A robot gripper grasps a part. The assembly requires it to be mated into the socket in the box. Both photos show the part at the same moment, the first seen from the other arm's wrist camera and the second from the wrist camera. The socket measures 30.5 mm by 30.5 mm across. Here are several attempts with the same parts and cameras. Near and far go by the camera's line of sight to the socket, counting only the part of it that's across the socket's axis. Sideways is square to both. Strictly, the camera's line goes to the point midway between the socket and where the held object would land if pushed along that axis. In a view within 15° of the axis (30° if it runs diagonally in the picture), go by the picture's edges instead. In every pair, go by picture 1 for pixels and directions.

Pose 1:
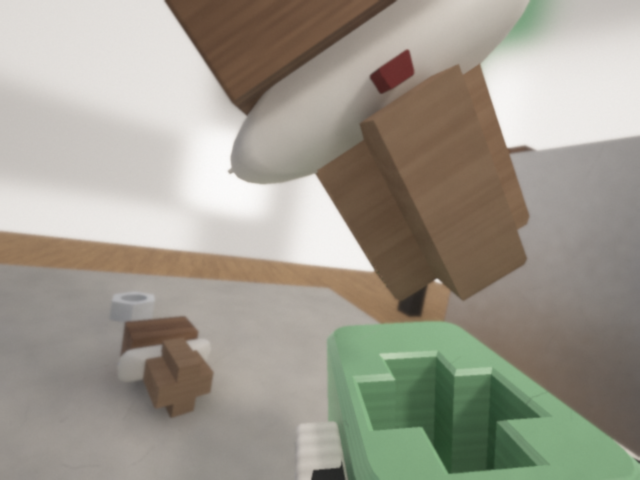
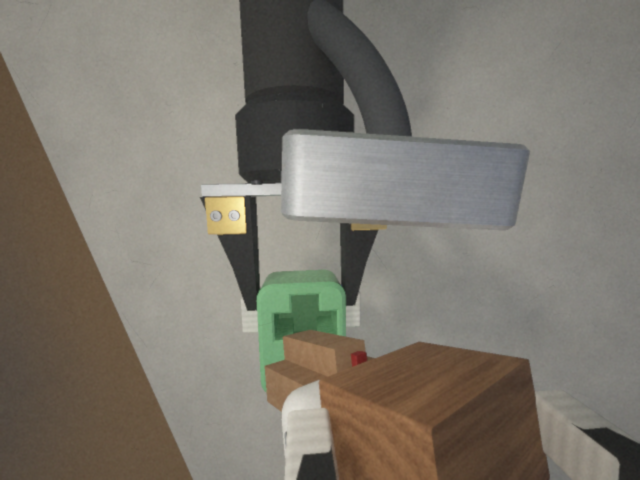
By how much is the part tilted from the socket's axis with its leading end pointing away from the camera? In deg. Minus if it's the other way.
28

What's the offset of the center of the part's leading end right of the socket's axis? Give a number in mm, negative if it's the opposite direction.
0

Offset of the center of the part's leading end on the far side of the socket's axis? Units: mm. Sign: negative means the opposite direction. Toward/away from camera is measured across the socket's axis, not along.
7
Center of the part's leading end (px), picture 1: (446, 252)
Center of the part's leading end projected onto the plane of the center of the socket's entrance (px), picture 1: (442, 373)

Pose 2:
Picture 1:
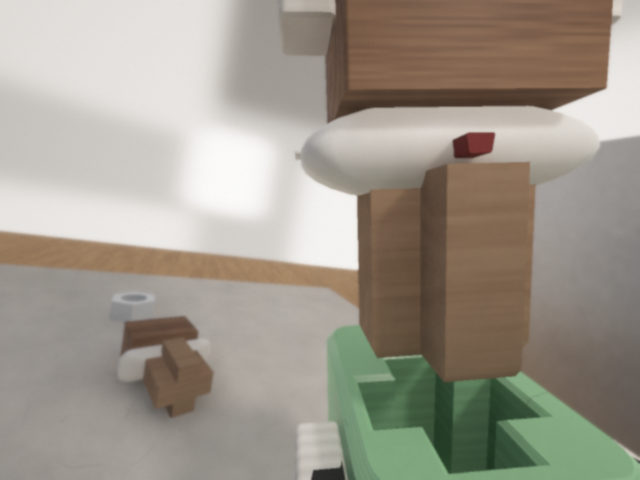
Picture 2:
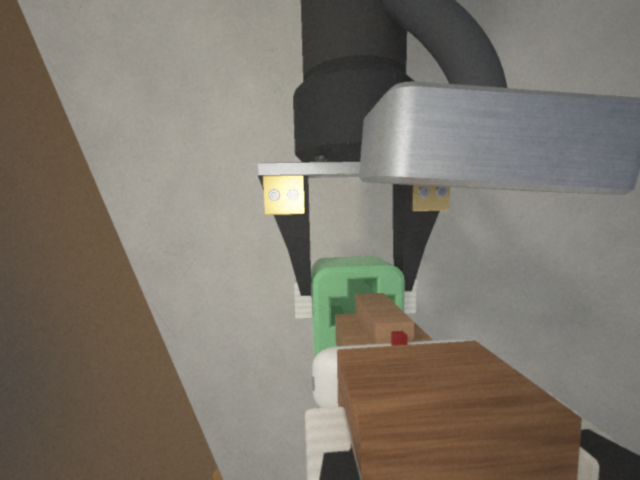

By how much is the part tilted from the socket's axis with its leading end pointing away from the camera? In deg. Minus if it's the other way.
0

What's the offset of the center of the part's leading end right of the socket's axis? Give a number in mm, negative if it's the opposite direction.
-1

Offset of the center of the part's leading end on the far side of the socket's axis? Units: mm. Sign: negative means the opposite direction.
2
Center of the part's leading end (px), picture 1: (436, 338)
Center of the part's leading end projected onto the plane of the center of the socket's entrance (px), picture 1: (435, 385)

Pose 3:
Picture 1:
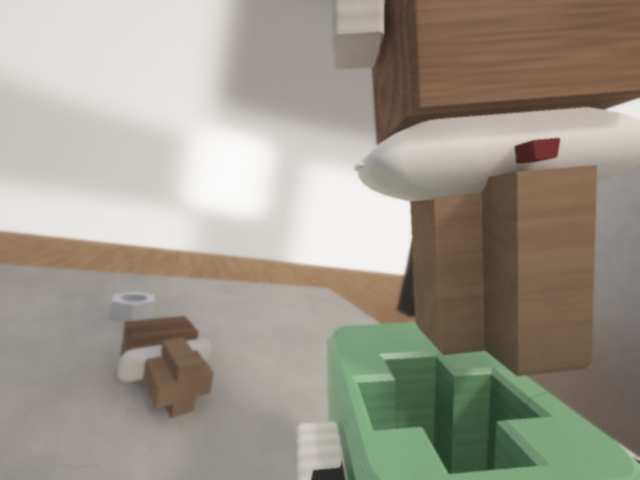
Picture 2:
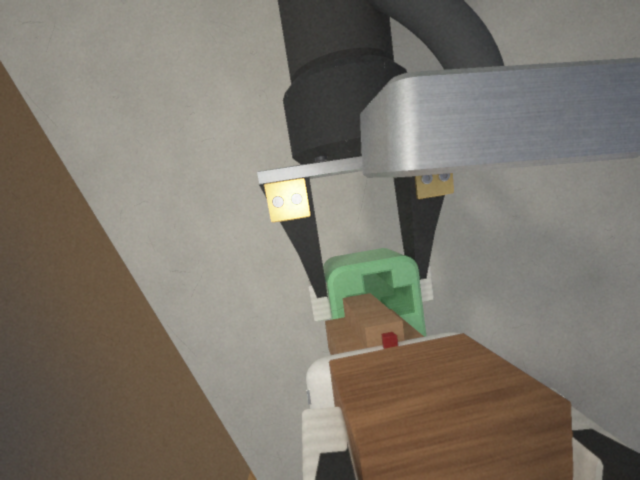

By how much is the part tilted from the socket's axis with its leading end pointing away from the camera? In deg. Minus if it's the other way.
2

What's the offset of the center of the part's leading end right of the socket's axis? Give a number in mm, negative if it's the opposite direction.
9

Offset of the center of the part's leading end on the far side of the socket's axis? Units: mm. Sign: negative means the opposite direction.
11
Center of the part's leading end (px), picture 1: (494, 334)
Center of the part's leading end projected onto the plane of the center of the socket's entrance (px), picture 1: (492, 377)

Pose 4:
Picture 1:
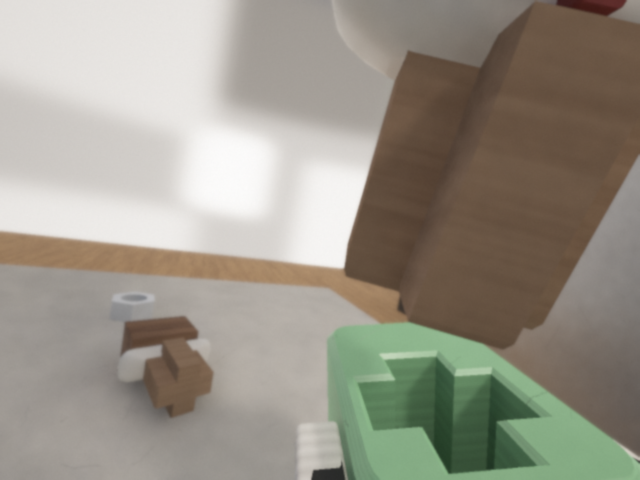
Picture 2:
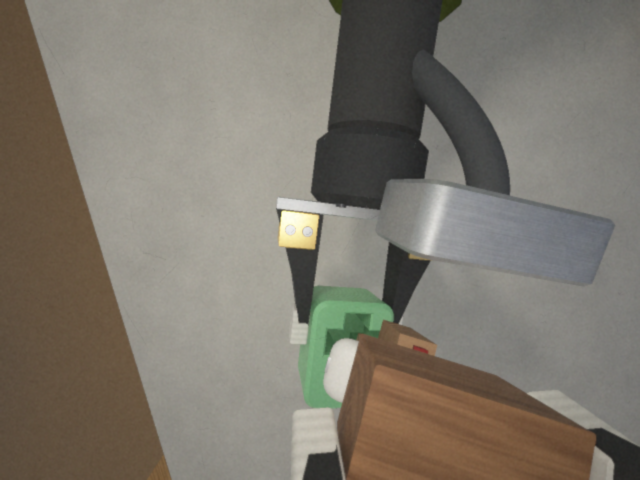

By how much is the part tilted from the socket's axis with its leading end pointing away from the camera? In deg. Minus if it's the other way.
4

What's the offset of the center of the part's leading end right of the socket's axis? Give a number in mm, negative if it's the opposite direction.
-3

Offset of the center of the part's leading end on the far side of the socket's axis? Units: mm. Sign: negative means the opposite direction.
-8
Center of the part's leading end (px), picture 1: (427, 286)
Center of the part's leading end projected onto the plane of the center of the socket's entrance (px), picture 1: (424, 417)

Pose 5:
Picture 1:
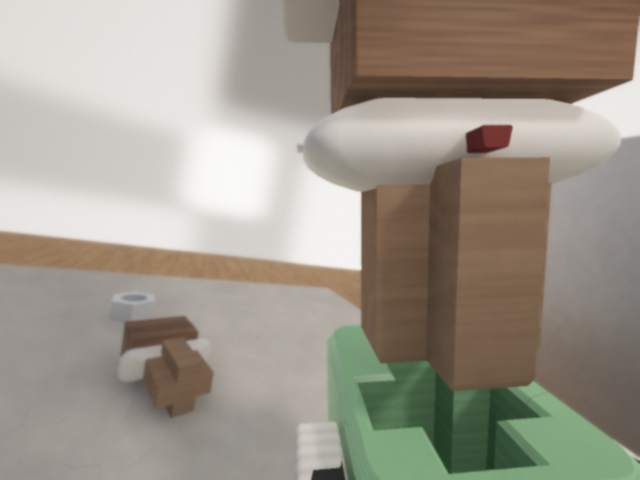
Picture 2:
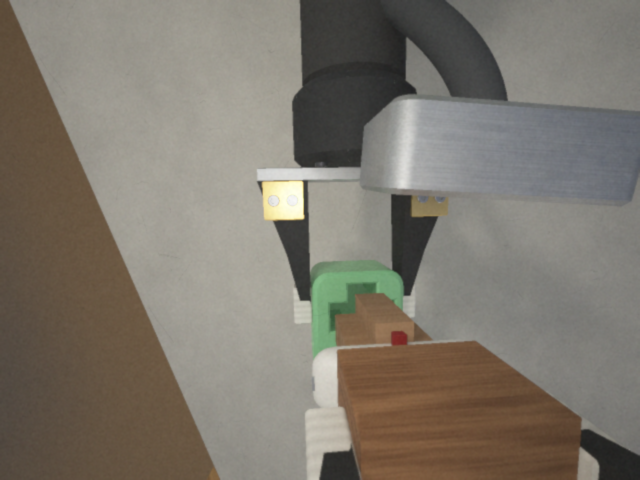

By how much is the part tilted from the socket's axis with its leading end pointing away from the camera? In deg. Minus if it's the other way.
0

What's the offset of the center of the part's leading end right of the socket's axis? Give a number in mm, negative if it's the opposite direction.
0

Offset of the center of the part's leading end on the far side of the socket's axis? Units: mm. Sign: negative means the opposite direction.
0
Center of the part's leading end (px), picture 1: (442, 343)
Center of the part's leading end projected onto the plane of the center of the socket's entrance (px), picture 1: (440, 393)

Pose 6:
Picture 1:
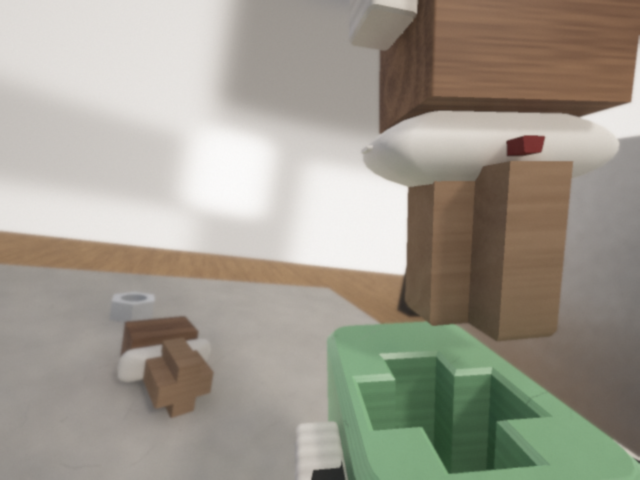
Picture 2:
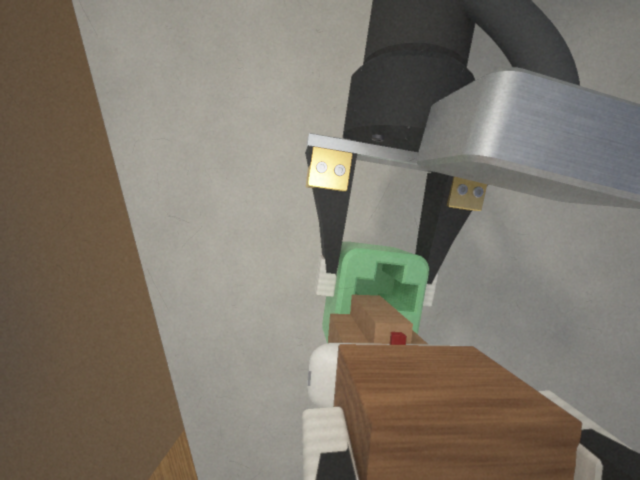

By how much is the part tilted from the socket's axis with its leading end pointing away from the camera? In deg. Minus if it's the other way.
1

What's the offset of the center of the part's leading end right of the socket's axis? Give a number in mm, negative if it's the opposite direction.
6

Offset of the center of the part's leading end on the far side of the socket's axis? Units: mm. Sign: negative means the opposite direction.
17
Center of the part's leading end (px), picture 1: (474, 311)
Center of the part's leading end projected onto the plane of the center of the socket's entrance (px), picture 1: (472, 359)
